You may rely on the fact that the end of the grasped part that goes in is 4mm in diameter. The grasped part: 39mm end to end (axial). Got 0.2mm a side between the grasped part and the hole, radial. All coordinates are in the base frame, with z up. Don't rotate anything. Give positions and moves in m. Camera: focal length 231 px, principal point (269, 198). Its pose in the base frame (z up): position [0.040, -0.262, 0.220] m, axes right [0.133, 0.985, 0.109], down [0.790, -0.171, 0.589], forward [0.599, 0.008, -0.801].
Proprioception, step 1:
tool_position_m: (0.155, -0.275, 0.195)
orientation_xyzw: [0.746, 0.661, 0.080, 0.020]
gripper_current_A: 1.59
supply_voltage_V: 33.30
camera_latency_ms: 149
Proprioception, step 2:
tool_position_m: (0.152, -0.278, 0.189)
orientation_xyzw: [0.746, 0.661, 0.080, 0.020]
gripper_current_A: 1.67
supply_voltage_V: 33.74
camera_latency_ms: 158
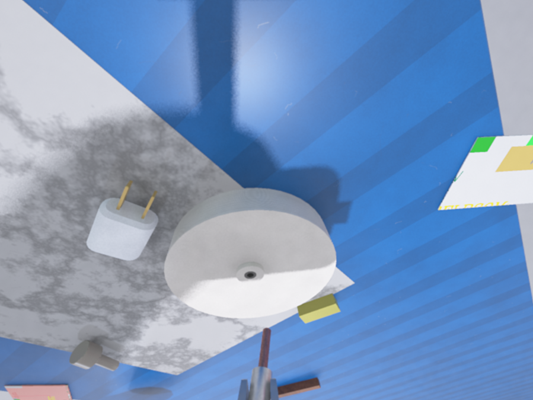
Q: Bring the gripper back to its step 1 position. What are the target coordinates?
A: (0.155, -0.275, 0.195)

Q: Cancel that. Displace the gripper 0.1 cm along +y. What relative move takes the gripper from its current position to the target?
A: (0.000, 0.001, 0.000)

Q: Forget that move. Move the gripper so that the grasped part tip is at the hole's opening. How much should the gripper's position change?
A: (0.010, -0.008, -0.039)
